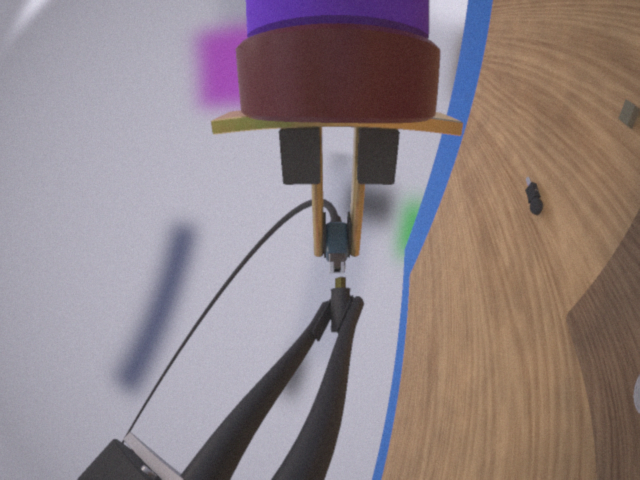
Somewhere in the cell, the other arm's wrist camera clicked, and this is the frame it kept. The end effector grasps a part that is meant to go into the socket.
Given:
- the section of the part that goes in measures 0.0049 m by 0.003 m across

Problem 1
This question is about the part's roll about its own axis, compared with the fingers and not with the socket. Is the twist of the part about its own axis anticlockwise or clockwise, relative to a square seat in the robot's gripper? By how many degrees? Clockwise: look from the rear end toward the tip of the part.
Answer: Can't tell exactly from this view: probably between 15.0° anticlockwise and 63.0° anticlockwise. A closer look or another angle would help.
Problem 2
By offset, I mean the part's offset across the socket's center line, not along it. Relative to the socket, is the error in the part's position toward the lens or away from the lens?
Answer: Away from the lens
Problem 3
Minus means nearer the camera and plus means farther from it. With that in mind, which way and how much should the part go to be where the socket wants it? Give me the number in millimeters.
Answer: -5.0 mm
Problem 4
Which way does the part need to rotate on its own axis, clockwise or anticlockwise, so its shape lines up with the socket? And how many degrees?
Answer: Can't tell exactly from this view: somewhere between 11.0° anticlockwise and 59.0° anticlockwise. A closer look or another angle would help.
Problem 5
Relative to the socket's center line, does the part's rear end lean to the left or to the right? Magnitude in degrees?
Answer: left, 0.7°
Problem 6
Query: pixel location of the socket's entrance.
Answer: (337, 270)
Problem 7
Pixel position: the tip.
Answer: (340, 277)
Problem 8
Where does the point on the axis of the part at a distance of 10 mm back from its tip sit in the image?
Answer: (340, 297)
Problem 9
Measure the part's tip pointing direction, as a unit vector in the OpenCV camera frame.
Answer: [0.01, -0.94, 0.33]
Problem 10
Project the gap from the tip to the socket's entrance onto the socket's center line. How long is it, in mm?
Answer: 1.9 mm
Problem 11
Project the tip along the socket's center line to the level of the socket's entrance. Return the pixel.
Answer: (340, 273)
